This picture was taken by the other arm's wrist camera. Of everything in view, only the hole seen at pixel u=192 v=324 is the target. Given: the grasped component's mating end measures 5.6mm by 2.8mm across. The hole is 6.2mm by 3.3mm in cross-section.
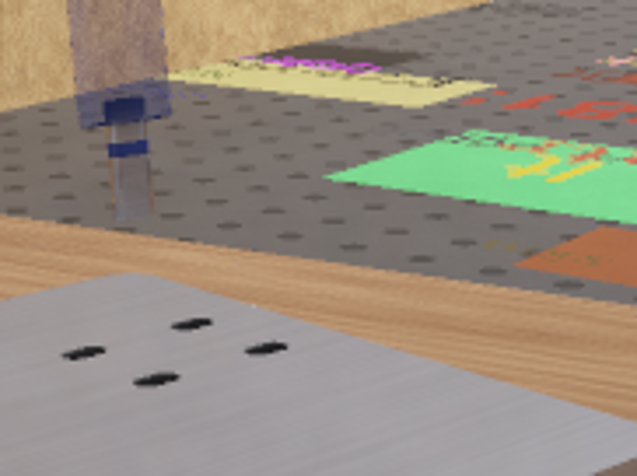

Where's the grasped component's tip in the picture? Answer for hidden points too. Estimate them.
(134, 217)

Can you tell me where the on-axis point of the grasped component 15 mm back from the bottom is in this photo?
(124, 105)

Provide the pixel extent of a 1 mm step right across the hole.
7.1

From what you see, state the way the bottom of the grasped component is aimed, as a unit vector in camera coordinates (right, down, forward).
[0.10, 0.97, 0.23]

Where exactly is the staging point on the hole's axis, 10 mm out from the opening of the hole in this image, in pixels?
(191, 256)

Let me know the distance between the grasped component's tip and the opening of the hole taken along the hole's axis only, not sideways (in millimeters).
17.9

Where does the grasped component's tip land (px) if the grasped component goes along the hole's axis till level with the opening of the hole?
(137, 344)

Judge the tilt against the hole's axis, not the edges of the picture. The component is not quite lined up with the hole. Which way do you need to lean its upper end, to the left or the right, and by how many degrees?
To the right, 4°

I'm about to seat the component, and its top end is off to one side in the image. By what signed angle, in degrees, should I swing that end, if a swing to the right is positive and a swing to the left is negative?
4°

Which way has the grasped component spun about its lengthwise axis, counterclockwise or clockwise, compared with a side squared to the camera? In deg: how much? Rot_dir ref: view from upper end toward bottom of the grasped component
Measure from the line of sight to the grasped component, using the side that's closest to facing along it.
Unclear from this view: somewhere between 1° clockwise and 39° counterclockwise. I'd look again from closer, or from another side.

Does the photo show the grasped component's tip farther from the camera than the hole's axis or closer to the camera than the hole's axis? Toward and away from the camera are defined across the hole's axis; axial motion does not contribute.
Closer

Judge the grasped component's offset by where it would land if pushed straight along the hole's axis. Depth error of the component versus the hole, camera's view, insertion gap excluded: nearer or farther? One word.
nearer

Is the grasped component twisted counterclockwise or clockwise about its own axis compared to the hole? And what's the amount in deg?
Unclear from this view: probably between 29° clockwise and 10° counterclockwise. I'd look again from closer, or from another side.
